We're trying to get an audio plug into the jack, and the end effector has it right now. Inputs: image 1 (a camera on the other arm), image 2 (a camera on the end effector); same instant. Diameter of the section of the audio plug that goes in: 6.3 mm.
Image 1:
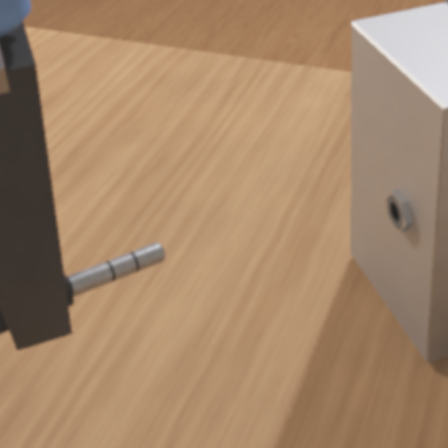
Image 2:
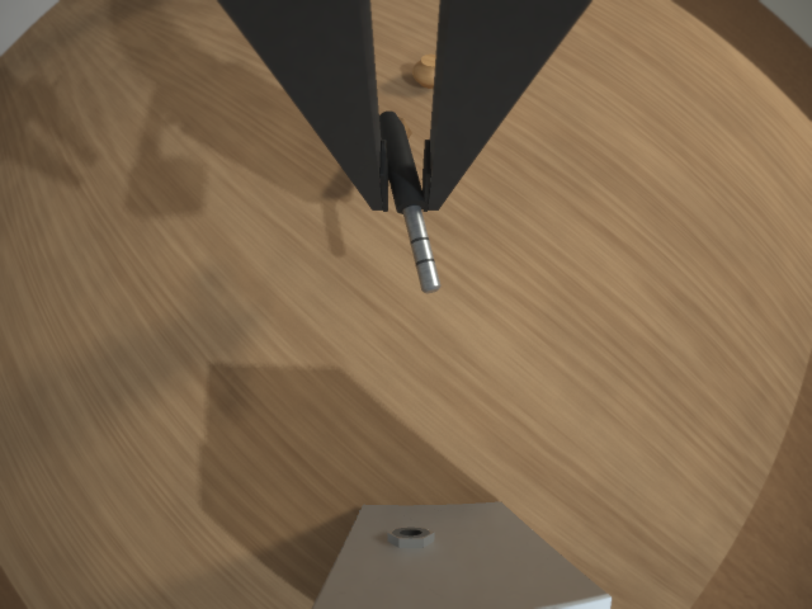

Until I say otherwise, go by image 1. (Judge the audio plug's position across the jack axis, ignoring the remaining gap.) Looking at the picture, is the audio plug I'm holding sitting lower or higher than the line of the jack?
higher
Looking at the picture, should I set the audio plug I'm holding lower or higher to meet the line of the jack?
lower
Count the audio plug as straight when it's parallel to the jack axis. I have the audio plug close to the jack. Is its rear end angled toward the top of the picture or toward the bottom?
Bottom
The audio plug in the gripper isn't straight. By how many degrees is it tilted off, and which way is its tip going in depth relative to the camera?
12°, tip away from the camera
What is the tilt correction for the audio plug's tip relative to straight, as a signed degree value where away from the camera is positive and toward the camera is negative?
-12°
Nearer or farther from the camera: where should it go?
nearer
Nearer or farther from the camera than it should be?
farther
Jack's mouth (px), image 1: (394, 212)
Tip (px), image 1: (162, 251)
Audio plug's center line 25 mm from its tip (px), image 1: (83, 281)
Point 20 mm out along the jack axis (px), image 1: (340, 228)
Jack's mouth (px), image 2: (410, 532)
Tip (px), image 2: (432, 291)
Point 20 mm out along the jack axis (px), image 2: (411, 473)
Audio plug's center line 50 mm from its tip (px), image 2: (398, 159)
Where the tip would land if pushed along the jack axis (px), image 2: (433, 537)
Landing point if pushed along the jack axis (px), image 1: (386, 187)
